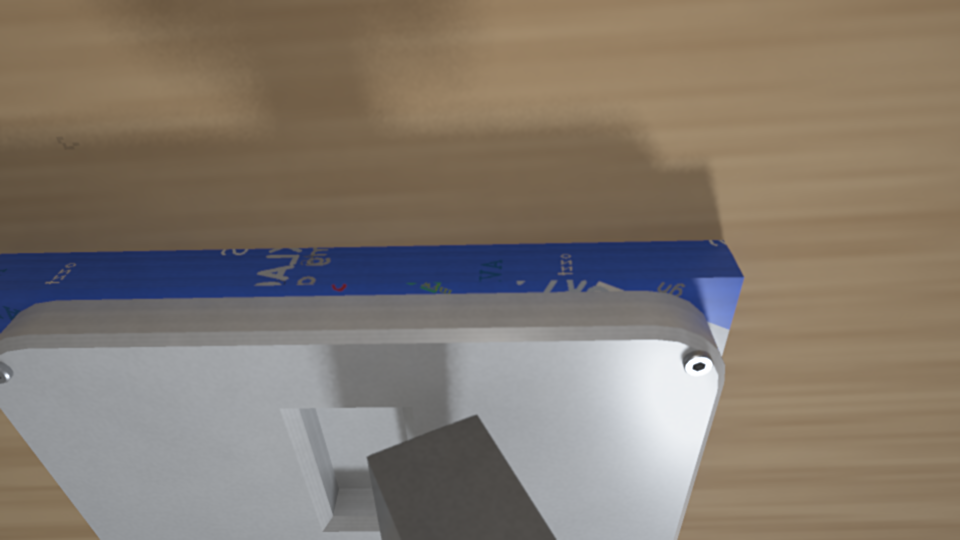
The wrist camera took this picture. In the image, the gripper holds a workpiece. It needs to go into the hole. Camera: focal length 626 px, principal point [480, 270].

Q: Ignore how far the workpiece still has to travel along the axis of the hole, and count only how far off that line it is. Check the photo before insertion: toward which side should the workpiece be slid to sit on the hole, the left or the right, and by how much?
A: The left, 11 mm

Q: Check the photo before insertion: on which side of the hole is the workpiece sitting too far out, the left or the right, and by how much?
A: The right, 11 mm

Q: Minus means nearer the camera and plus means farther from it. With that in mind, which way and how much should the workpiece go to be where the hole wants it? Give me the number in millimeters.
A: +13 mm

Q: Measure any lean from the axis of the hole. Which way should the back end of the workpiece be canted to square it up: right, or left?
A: It should be canted left.

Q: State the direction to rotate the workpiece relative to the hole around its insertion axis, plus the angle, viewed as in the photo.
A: counterclockwise, 2°

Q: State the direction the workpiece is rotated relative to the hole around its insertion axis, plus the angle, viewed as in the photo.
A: clockwise, 2°

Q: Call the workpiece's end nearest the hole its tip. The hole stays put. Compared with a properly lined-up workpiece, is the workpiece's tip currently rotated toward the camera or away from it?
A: The tip is rotated 7° away from the camera.

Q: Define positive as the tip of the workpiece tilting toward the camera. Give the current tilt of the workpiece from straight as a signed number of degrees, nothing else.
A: -7

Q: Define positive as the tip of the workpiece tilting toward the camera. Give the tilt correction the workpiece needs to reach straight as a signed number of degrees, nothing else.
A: 7
